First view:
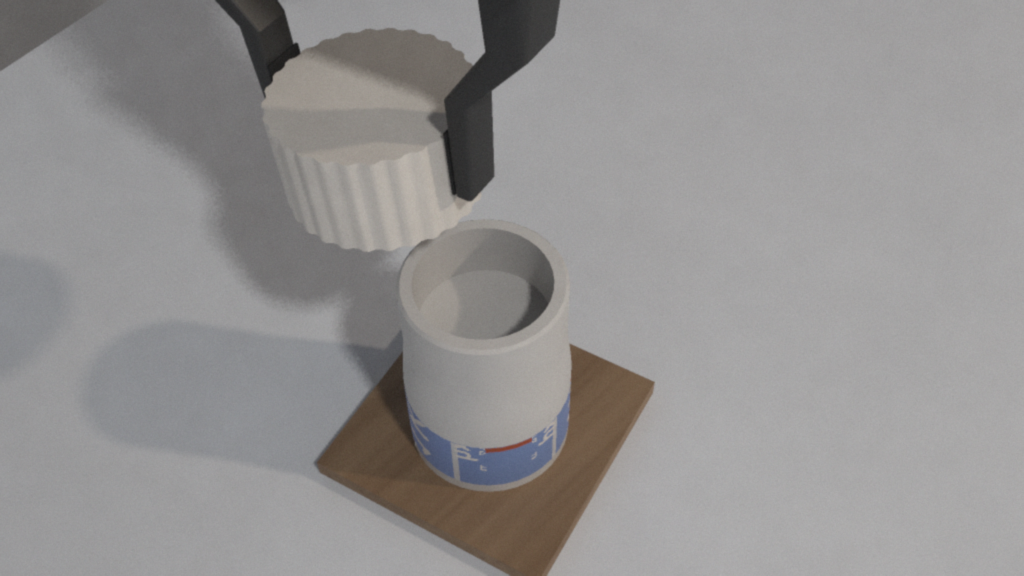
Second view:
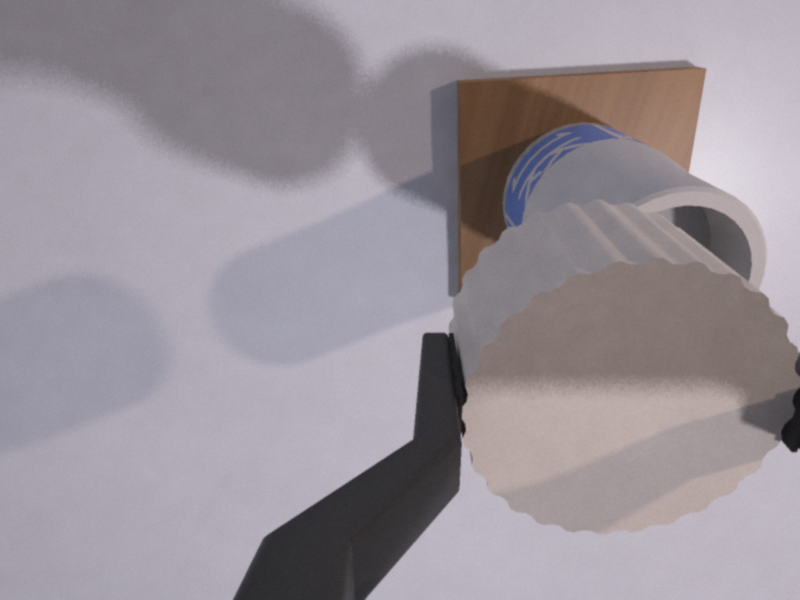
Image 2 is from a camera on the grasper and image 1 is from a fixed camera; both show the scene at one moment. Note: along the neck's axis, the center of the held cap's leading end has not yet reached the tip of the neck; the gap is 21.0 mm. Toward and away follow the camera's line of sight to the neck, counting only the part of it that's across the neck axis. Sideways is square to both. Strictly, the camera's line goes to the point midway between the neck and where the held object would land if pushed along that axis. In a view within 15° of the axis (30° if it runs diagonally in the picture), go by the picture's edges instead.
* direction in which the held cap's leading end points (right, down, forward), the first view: [0.06, 0.66, 0.75]
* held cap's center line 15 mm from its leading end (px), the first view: [377, 133]
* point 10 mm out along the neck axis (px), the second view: [693, 302]
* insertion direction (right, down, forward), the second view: [-0.07, -0.44, 0.89]
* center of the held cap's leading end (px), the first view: [387, 178]
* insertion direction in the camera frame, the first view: [0.01, 0.62, 0.78]
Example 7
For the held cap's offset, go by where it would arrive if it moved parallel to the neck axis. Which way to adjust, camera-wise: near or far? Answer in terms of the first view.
Near.
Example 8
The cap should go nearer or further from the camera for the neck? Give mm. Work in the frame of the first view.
Nearer, 19 mm.
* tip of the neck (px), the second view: [671, 283]
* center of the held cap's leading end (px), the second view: [579, 327]
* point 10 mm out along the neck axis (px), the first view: [481, 256]
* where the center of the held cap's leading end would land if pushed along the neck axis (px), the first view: [395, 233]
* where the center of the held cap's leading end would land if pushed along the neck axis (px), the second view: [548, 281]
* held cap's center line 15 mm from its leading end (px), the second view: [602, 368]
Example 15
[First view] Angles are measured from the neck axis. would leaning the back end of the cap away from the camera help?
no
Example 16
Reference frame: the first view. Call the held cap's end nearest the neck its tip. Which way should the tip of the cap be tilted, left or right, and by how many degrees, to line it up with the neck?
Left, 3 degrees
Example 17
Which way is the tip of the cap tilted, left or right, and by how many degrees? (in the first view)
Right, 3 degrees
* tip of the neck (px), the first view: [482, 281]
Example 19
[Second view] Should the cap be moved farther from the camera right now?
Yes
